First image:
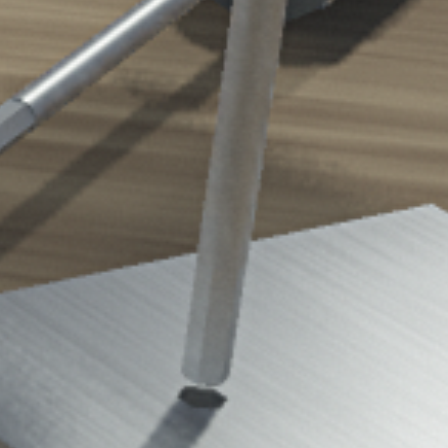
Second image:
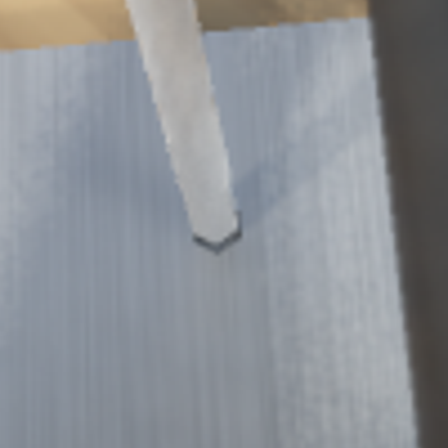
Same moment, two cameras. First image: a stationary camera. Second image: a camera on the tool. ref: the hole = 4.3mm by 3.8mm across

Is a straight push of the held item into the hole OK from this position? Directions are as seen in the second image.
Yes. It's lined up and straight, so push it straight in.
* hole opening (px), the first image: (202, 397)
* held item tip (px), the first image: (204, 377)
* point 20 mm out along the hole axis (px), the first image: (236, 161)
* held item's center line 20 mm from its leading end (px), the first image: (239, 139)
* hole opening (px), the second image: (216, 226)
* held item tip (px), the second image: (214, 220)
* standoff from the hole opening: 1.8 mm
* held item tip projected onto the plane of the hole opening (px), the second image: (216, 227)
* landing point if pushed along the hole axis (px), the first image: (202, 397)
